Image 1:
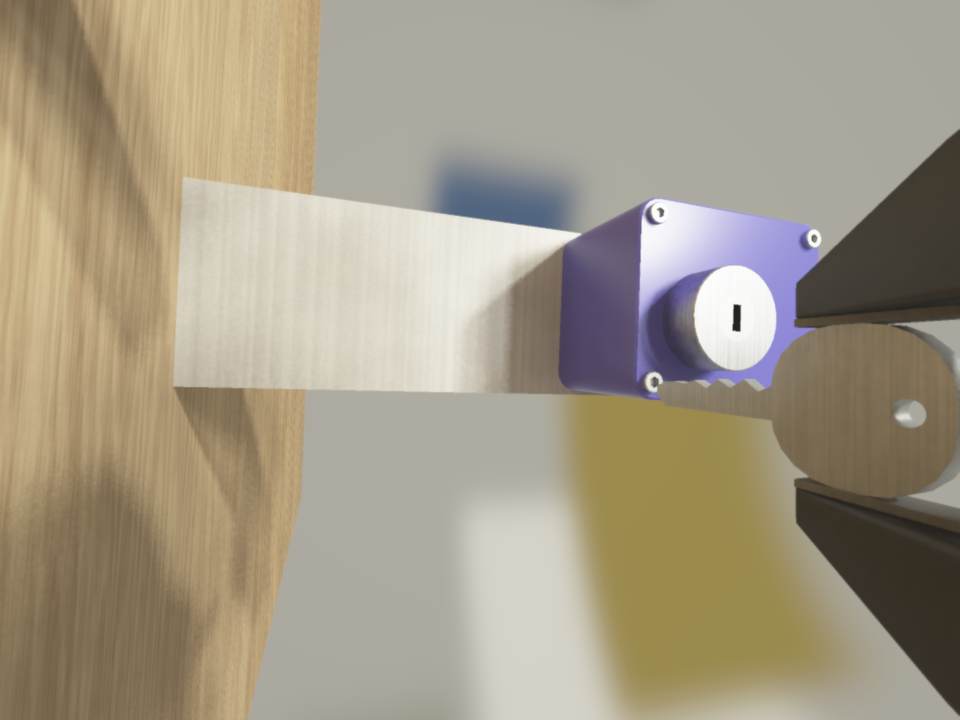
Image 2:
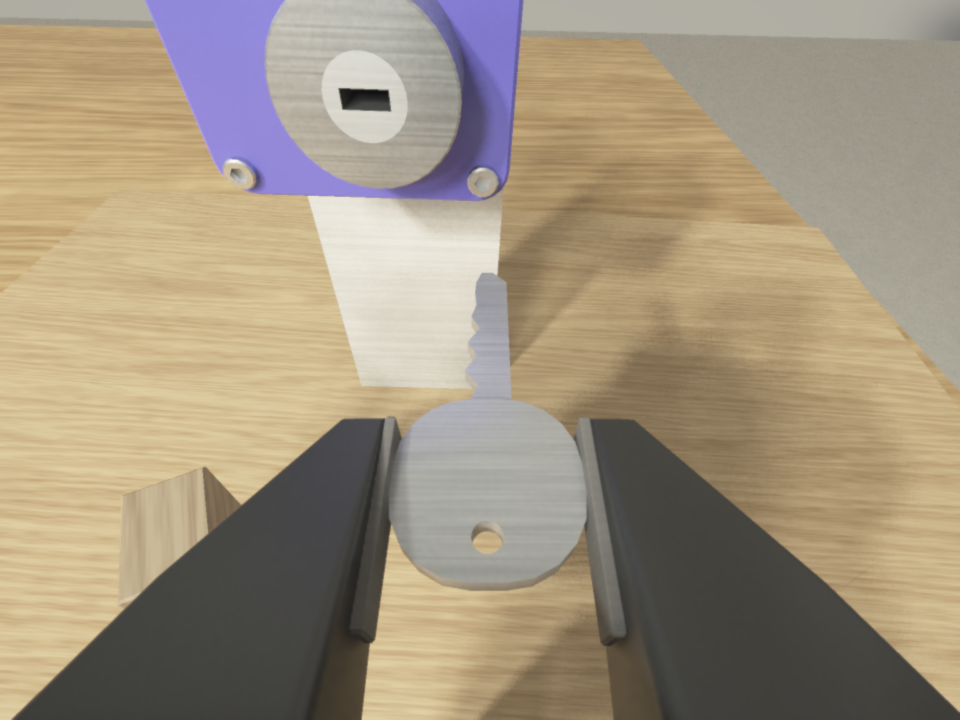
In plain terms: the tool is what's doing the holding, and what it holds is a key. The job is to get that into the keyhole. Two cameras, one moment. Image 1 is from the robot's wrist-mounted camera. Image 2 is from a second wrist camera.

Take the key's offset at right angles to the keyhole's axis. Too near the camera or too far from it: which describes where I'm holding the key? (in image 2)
Too far from it.
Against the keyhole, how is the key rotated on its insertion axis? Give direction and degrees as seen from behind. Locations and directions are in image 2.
Anticlockwise 2°
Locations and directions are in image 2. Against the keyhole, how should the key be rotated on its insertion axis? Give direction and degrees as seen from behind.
Clockwise 2°
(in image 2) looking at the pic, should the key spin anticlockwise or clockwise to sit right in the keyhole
clockwise
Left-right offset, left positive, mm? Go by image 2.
-26 mm
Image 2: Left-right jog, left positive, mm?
26 mm
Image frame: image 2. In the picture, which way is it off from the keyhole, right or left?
right
